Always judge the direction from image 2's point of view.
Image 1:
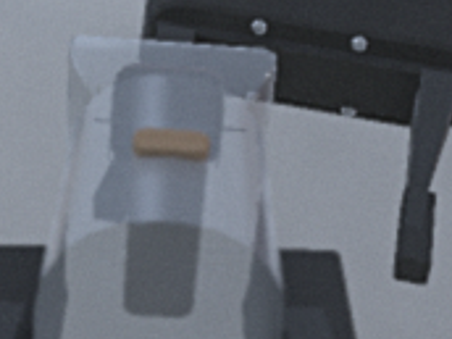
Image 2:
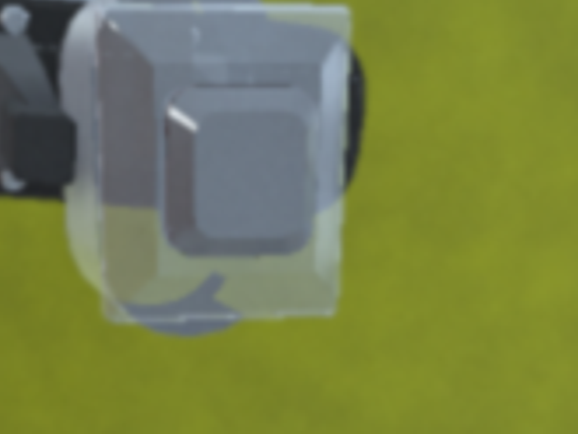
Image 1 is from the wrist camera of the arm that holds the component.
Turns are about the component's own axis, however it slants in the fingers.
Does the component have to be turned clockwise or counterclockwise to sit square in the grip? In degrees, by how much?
5 degrees clockwise
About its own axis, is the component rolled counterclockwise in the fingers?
Yes
